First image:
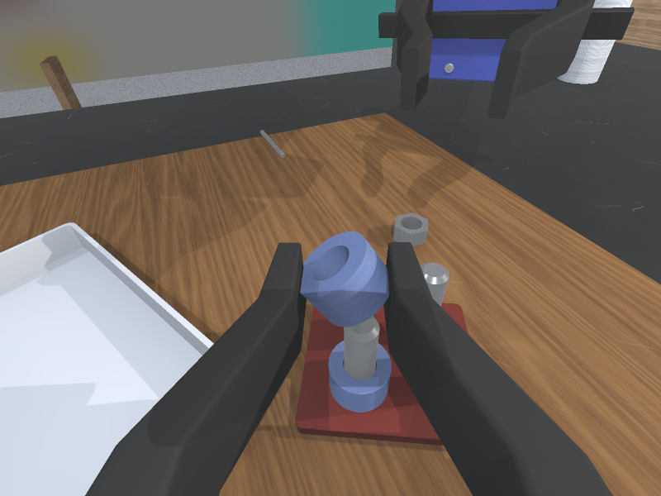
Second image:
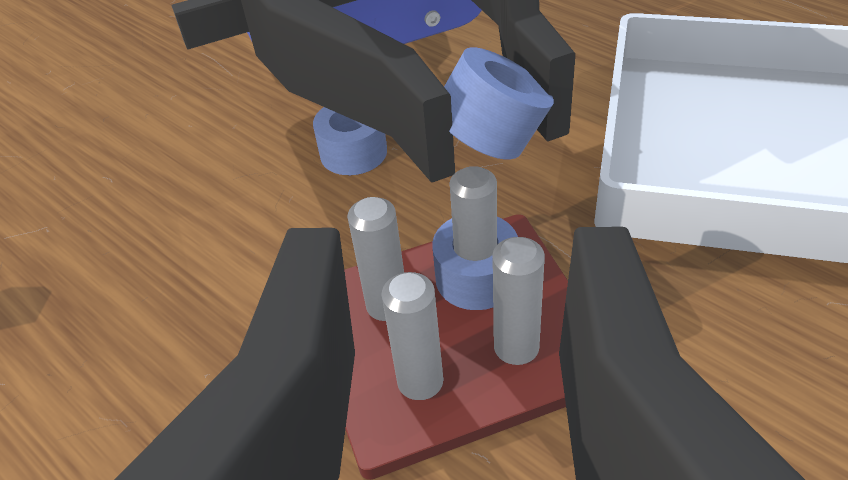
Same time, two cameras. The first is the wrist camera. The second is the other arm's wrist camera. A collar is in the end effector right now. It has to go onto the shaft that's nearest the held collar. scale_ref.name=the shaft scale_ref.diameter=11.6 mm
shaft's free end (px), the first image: (361, 323)
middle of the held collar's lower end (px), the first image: (357, 293)
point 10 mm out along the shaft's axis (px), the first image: (362, 303)
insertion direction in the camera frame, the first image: [0.03, 0.76, 0.65]
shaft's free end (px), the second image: (472, 177)
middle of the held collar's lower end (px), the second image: (477, 129)
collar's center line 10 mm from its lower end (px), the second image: (499, 93)
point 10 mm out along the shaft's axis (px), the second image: (471, 145)
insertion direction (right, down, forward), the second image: [0.07, 0.68, 0.73]
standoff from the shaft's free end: 14.5 mm
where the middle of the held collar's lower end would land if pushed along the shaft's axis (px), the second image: (479, 175)
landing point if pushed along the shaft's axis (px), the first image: (356, 323)
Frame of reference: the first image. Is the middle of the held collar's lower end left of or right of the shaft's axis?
left
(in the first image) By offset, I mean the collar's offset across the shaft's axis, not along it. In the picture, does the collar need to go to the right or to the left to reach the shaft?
It needs to go to the right.
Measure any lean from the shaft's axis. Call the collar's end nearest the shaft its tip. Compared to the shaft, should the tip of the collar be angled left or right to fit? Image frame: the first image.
Left.
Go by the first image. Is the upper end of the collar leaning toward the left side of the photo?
Yes
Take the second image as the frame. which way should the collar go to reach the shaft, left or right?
left
